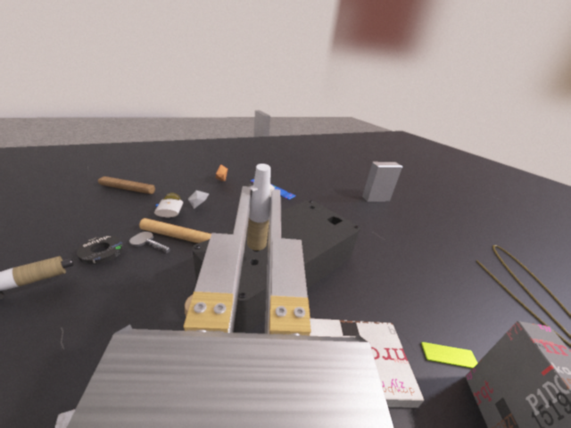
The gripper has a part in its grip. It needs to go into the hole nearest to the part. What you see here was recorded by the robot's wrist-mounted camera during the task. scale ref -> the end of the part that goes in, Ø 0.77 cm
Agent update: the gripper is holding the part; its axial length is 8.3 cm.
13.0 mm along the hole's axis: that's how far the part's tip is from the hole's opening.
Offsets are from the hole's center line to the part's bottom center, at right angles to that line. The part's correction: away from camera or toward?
Toward the camera.
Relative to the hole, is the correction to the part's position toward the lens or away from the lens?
Toward the lens
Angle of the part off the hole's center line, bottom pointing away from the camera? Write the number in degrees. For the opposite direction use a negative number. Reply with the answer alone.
6
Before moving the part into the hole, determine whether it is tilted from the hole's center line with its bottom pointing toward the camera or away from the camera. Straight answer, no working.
Away
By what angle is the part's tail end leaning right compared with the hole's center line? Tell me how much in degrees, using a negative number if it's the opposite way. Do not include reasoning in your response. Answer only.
1
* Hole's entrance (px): (254, 262)
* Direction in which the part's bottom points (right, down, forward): [-0.14, 0.77, 0.62]
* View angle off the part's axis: 44°
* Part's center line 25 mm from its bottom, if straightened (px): (257, 226)
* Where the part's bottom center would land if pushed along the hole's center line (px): (255, 259)
